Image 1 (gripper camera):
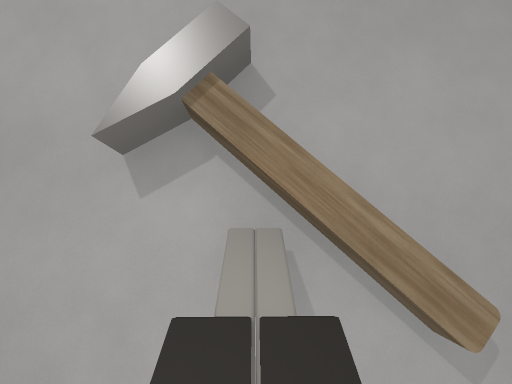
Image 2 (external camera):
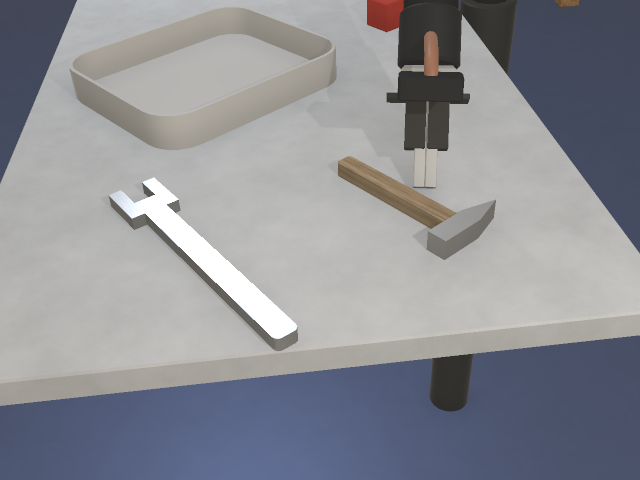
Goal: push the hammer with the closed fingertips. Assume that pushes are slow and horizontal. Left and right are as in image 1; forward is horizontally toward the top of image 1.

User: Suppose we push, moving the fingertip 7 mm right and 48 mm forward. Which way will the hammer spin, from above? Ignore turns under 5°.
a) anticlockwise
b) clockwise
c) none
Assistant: a

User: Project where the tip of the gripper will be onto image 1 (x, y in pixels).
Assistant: (268, 139)

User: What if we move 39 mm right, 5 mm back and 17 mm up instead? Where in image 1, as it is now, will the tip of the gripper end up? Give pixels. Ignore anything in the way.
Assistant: (357, 249)

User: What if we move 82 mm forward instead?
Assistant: (255, 81)
